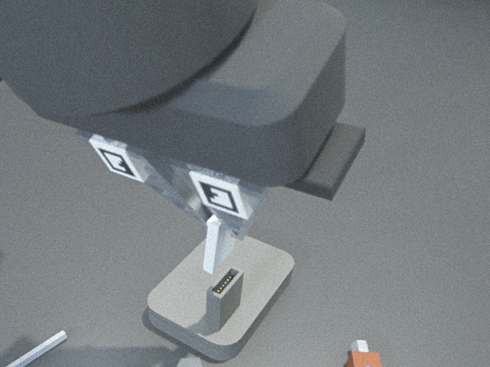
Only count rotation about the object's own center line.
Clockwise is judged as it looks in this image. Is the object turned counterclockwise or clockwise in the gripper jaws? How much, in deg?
counterclockwise, 4°
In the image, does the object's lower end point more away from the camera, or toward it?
away
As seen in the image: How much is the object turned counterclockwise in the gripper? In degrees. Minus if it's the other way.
4
